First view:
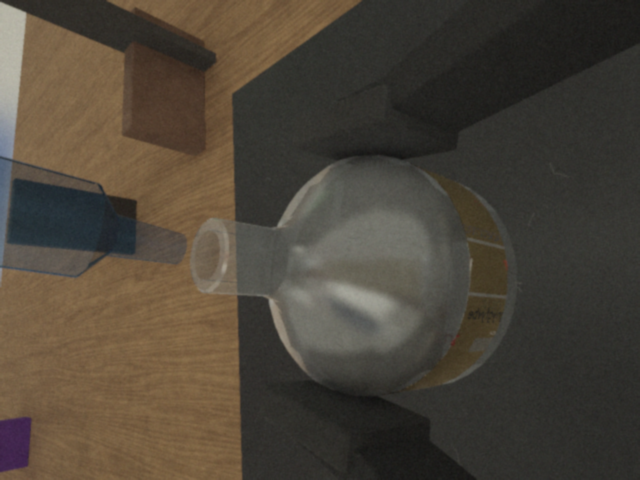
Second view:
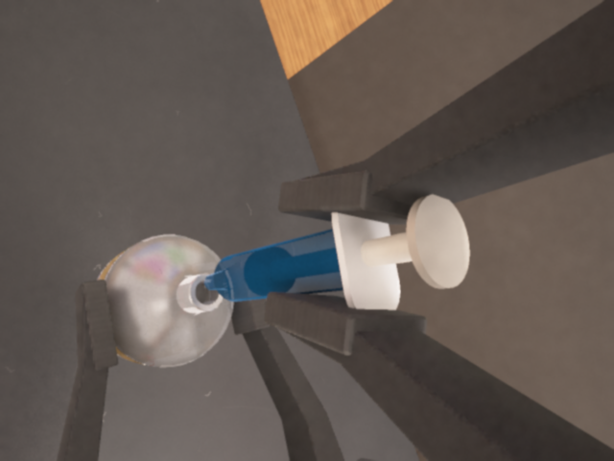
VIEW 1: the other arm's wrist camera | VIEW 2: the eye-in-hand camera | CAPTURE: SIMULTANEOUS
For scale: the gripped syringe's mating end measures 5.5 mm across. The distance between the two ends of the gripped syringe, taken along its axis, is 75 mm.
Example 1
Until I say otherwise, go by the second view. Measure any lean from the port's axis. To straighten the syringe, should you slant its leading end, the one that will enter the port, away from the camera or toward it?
away

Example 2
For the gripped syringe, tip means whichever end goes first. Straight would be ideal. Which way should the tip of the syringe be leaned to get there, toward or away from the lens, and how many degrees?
Away from the lens, 5°

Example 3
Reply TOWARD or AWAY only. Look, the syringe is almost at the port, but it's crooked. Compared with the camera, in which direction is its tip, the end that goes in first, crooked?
TOWARD

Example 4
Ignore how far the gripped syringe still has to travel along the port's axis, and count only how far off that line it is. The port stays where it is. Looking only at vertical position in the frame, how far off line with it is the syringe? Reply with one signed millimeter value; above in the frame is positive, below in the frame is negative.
+2.5 mm

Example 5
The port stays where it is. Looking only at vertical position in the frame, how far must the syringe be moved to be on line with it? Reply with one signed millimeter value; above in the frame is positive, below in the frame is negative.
-2.5 mm
